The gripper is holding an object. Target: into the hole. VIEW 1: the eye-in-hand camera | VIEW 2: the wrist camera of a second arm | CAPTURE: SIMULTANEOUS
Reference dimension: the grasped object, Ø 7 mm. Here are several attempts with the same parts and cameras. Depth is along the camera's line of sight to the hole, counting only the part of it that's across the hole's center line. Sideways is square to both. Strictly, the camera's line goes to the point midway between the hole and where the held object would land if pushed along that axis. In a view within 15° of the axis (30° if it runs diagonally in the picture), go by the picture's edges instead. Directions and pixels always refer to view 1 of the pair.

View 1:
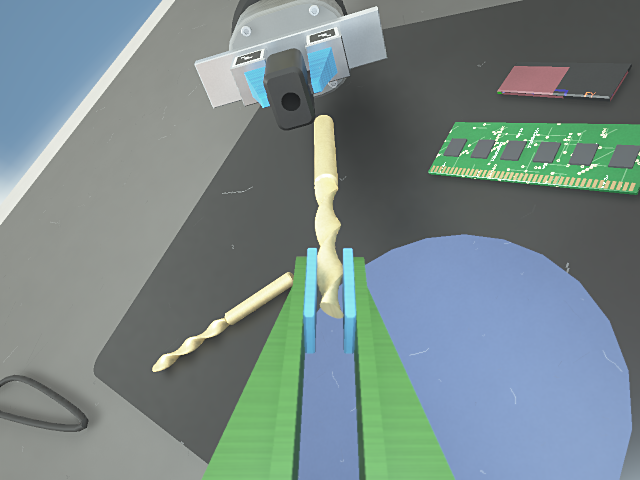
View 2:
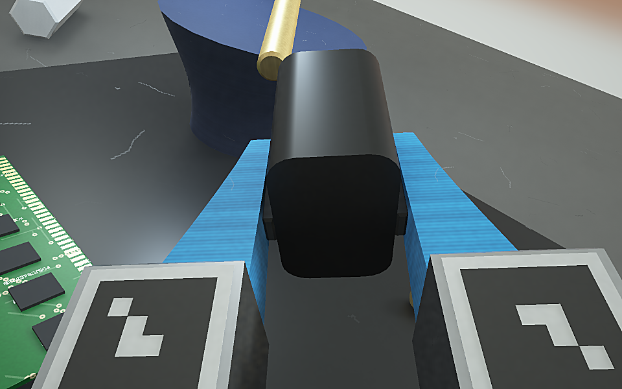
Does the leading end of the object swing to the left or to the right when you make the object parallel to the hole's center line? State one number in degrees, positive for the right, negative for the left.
-2

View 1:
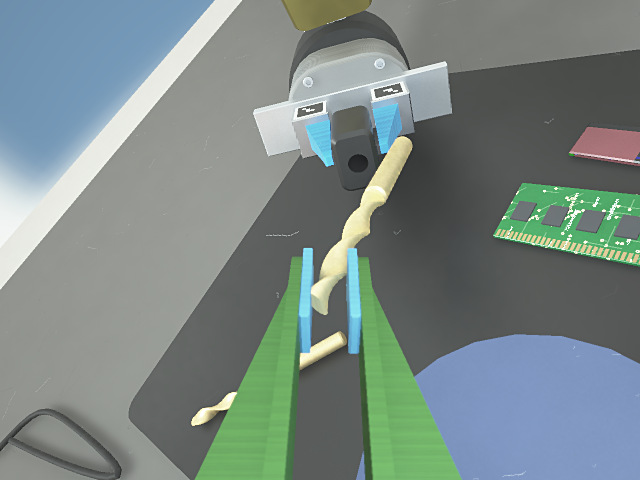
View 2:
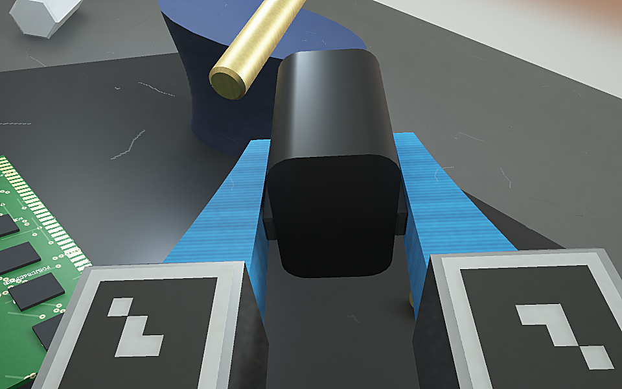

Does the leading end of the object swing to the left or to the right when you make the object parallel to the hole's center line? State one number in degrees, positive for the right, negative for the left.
-18

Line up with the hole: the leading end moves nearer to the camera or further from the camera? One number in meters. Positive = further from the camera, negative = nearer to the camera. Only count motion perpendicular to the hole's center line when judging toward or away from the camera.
0.0049

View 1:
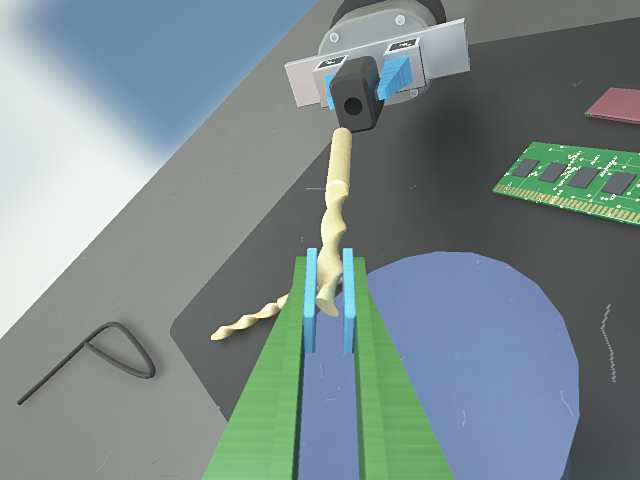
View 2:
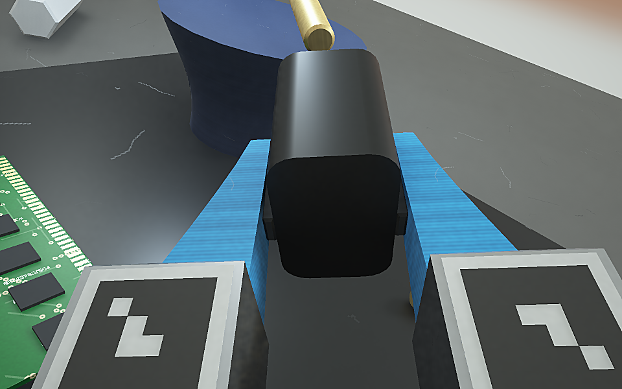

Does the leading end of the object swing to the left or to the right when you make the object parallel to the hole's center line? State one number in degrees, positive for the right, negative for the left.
9

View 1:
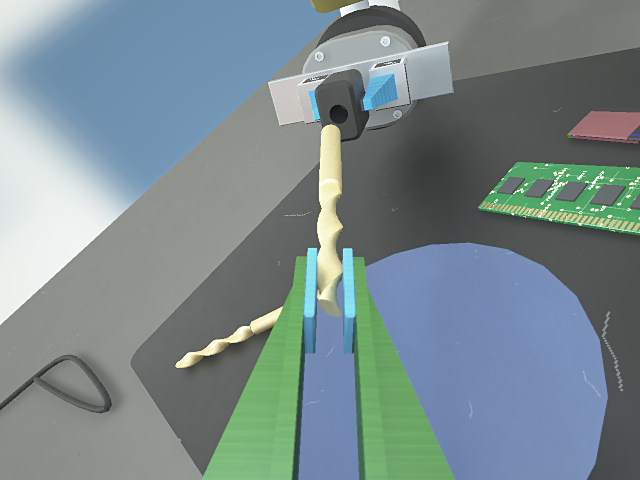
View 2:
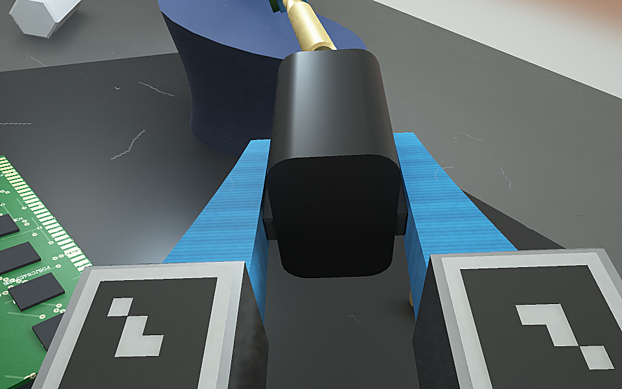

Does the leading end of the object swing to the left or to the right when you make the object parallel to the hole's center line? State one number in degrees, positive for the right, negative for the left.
11

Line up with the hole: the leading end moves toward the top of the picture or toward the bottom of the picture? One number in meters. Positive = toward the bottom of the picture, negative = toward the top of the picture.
-0.0014

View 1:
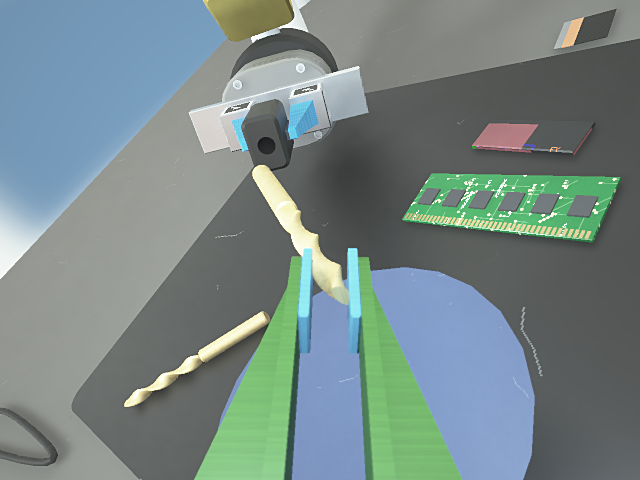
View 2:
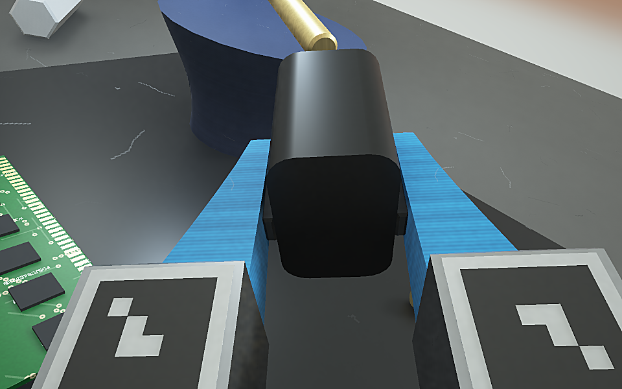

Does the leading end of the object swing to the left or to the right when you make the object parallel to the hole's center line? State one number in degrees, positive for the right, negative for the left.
16

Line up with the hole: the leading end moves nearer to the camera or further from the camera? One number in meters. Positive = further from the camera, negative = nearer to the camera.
-0.0014

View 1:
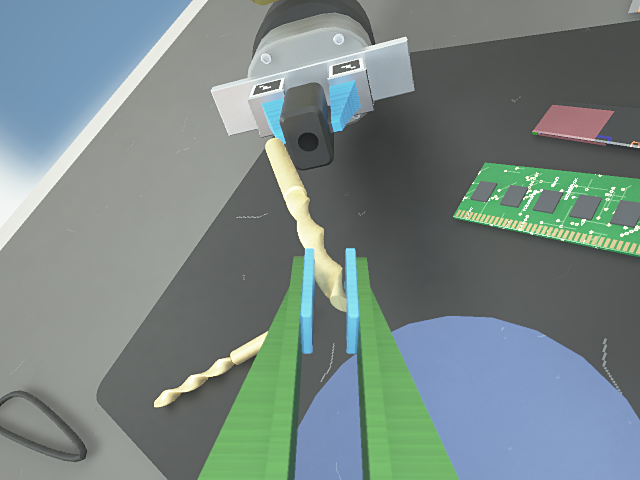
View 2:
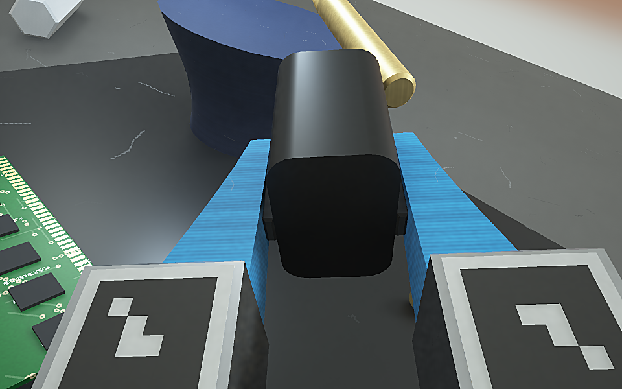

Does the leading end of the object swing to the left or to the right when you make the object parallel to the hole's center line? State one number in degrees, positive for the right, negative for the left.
14

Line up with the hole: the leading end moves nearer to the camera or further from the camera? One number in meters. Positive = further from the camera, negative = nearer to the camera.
-0.0033
